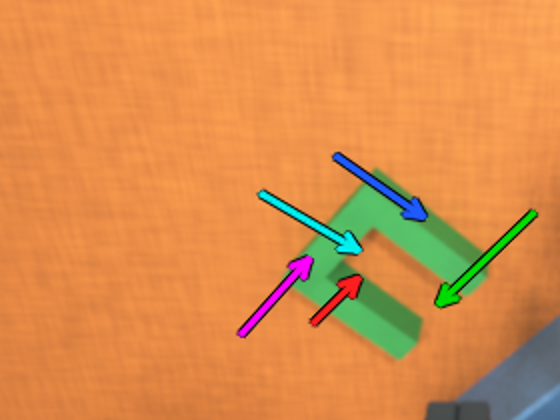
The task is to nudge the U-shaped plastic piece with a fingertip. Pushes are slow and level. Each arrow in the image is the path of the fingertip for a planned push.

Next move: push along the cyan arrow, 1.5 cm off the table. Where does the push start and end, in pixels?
From [261, 194] to [357, 249]

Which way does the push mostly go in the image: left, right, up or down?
right

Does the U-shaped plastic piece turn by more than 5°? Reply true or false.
false
